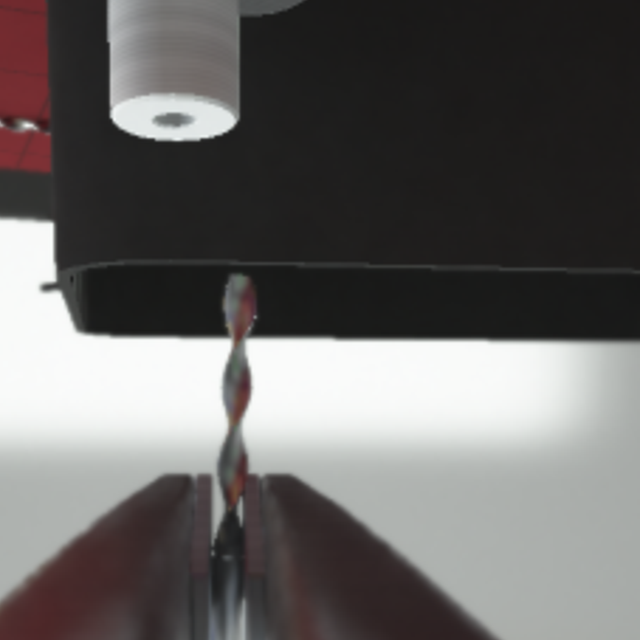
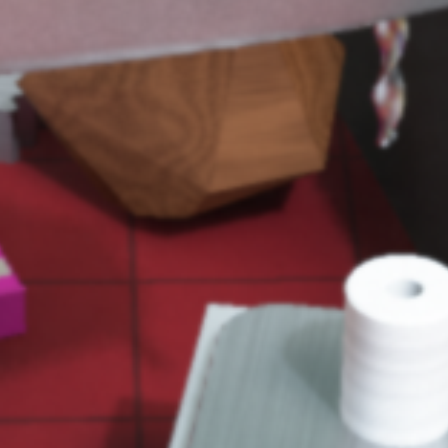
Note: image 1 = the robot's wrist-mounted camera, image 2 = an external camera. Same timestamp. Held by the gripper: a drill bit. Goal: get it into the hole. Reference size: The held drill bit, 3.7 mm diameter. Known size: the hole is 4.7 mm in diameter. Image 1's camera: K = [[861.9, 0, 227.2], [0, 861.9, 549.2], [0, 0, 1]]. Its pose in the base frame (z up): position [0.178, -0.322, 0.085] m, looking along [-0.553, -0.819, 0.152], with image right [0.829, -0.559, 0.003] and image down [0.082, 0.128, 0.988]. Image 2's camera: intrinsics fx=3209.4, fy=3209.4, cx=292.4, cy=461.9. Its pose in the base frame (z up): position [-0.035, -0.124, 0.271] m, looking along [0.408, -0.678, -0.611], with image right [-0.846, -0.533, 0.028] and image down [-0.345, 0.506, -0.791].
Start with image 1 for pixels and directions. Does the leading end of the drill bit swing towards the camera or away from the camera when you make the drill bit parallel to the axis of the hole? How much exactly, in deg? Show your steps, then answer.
If it were straight, the drill bit would be seen about 81° from end-on
It's seen about 79° from end-on
Its tail end leans 81 - 79 = 2° towards the camera, so its leading end points away from the camera
Answer: 2 degrees towards

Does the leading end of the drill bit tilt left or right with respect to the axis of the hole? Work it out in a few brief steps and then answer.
Leading end at [241, 277]
30 mm back along its center line: [229, 542]
If it were straight, that would be at [242, 541]
The difference has a component of 12.8 px left
At about 8.53 px/mm, that's 12.8 / 8.53 = 1.5 mm
Its tail end leans asin(1.5 / 30) = 3° that way, so its leading end points right
Answer: Right

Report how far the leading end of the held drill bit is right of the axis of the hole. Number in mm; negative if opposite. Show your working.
Leading end at [241, 277], hole at [175, 121]
Gap along the axis ≈ 16.5 mm
Pushed straight in, it lands at [241, 121]
Its miss has a component of 66.7 px right
Scale that way ≈ 9.13 px/mm
Offset = 66.7 / 9.13 = 7.3 mm
Answer: 7.3

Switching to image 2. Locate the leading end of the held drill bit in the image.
[386, 138]

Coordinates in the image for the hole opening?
[404, 287]

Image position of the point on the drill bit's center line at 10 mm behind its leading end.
[389, 68]

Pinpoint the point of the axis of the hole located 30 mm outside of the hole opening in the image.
[417, 69]

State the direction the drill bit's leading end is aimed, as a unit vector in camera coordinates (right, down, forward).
[-0.01, 0.75, 0.66]

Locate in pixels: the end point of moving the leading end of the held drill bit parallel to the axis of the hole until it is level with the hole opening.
[380, 255]

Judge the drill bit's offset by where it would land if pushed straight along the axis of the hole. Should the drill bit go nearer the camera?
Yes

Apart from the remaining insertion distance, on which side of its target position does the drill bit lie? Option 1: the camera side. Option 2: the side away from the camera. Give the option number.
2
